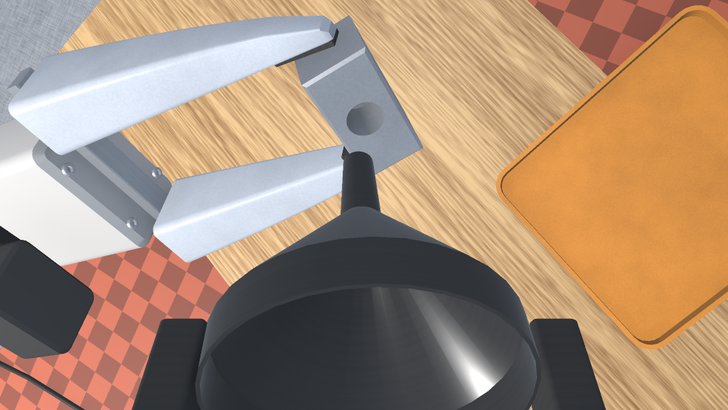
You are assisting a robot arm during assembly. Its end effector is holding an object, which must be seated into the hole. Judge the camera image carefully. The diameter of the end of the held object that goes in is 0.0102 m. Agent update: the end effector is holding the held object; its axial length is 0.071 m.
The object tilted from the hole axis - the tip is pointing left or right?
Right
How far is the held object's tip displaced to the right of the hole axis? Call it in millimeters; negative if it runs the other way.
-6.7
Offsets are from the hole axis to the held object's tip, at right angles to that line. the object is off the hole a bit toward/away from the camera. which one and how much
toward, 4.1 mm
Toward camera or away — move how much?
4.1 mm away from the camera.
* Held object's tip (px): [358, 163]
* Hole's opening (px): [365, 119]
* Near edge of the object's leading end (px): [353, 152]
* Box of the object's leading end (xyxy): [343, 151, 373, 175]
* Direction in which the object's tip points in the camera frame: [-0.04, -0.66, 0.75]
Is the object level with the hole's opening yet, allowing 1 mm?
No
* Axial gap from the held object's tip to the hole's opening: 24.8 mm
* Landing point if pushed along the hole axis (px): [341, 116]
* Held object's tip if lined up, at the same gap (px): [384, 165]
